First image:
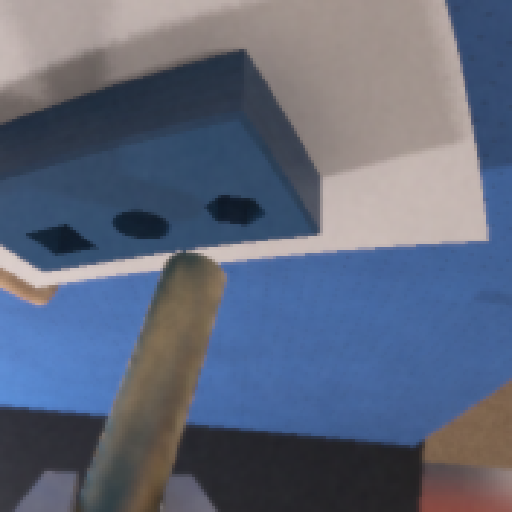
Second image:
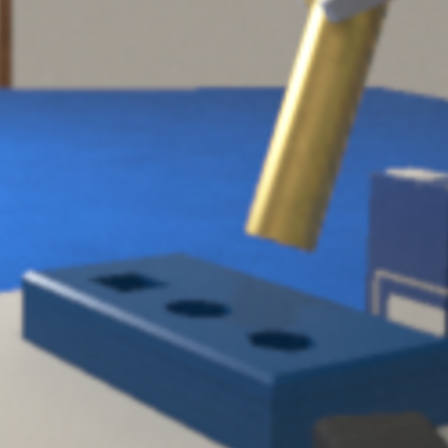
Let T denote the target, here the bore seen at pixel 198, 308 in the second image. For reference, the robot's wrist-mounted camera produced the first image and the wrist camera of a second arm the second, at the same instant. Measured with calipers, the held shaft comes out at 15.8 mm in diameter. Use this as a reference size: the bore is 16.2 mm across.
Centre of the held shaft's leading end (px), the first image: (194, 275)
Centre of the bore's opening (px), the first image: (141, 225)
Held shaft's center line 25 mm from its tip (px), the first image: (168, 355)
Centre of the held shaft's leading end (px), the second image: (279, 242)
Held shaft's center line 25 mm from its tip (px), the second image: (311, 137)
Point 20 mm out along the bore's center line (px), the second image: (200, 227)
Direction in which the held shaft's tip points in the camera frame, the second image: [-0.30, 0.95, -0.04]
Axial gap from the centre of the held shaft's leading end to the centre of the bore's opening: 2.01 cm
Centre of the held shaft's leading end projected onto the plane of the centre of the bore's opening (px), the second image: (276, 329)
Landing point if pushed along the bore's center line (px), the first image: (201, 204)

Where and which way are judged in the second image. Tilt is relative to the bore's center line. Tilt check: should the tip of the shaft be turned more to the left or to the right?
right

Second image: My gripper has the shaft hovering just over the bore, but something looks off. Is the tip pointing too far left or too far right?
Too far left.

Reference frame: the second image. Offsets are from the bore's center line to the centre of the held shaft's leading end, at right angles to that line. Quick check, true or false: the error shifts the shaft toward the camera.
True

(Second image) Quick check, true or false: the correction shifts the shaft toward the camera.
False

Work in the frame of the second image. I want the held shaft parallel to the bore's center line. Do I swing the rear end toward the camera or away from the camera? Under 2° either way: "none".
Toward

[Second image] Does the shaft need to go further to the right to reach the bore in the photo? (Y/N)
N

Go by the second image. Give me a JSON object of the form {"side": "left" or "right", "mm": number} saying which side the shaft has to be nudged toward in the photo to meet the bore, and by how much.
{"side": "left", "mm": 17.9}

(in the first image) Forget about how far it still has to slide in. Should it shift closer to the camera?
No
